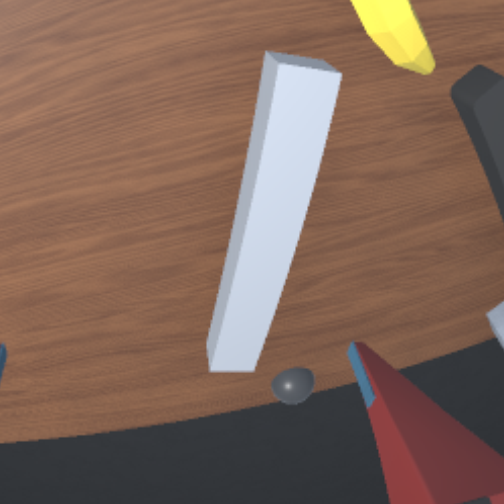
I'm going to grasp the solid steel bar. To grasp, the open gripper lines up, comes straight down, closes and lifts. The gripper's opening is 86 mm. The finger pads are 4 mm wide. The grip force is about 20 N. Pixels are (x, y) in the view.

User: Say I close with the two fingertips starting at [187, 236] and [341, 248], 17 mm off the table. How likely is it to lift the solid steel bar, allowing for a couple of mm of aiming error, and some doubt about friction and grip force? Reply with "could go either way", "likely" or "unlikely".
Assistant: likely
